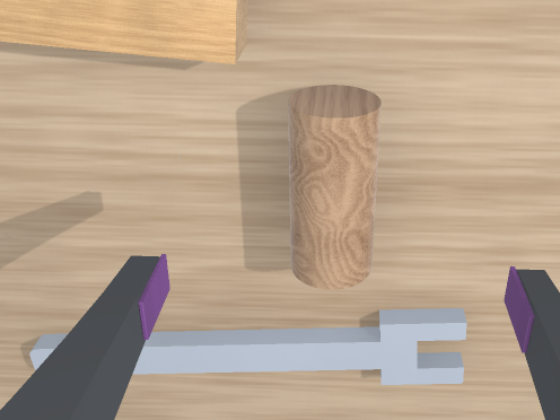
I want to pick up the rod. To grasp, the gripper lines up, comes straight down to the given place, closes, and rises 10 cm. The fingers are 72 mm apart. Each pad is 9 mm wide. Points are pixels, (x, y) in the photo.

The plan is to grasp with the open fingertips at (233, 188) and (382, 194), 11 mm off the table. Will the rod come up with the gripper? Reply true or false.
true
